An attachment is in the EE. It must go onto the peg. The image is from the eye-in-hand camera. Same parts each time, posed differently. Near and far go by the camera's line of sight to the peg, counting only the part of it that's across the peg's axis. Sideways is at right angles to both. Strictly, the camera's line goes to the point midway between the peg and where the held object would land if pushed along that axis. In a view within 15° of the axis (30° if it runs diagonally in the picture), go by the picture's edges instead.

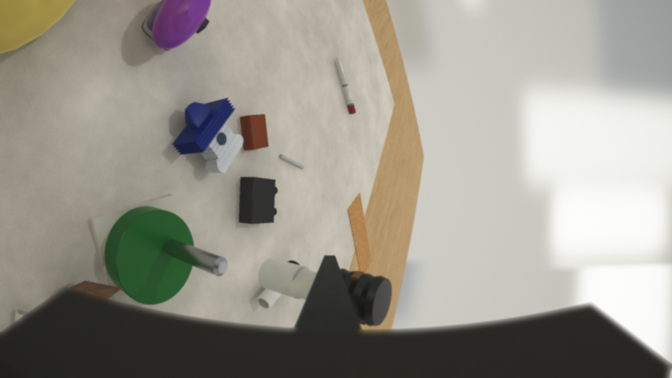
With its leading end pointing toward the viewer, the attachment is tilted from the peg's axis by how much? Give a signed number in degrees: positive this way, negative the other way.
-7
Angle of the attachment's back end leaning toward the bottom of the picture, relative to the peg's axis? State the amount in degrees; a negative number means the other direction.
0
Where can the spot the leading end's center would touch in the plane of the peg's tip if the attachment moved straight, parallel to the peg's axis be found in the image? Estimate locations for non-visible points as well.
(229, 260)
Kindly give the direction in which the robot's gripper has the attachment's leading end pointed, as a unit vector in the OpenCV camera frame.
[-0.85, -0.05, 0.52]

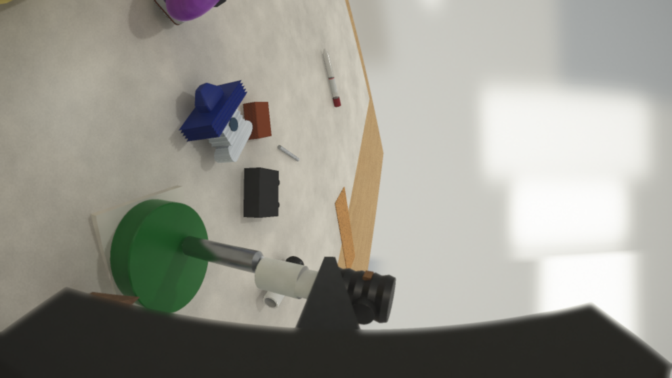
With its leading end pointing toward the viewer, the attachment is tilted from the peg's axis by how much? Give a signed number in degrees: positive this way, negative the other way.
0
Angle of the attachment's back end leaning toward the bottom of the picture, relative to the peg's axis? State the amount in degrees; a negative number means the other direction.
1
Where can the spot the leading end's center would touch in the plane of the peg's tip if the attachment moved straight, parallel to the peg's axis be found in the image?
(260, 272)
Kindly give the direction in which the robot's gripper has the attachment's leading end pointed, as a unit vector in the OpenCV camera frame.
[-0.95, -0.11, 0.30]

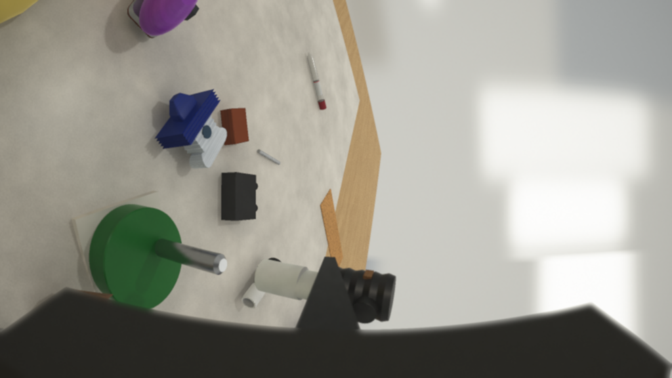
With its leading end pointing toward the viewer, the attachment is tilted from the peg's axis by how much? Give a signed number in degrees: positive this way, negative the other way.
0
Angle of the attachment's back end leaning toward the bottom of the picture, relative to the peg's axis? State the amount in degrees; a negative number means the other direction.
0
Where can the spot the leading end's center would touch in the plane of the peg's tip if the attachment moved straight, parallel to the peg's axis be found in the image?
(223, 265)
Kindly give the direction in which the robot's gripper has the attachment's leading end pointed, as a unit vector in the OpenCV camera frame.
[-0.95, -0.08, 0.29]

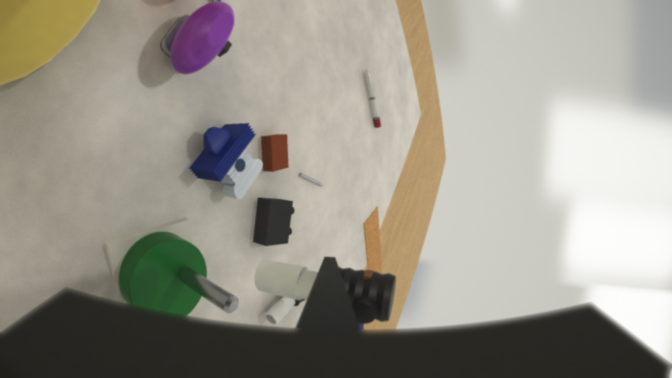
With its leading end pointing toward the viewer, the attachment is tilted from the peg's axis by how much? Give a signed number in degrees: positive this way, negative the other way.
6
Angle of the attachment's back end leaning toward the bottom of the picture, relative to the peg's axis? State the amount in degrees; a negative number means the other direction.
-12
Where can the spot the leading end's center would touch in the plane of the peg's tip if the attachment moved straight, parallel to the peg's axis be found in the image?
(230, 259)
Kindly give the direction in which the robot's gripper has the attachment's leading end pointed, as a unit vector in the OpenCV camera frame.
[-0.95, -0.08, 0.29]
